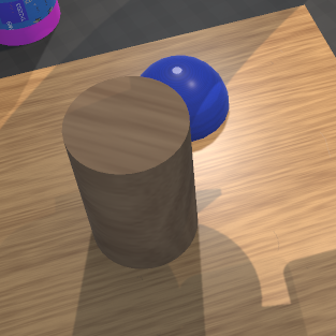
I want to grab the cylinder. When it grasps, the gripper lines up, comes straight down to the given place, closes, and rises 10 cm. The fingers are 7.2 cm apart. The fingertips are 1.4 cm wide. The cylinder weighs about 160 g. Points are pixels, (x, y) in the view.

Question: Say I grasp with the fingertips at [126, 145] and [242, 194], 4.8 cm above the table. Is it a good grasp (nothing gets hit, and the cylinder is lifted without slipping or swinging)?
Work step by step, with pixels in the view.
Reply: Way in: a finger hits the cylinder at [104, 97].
Answer: No
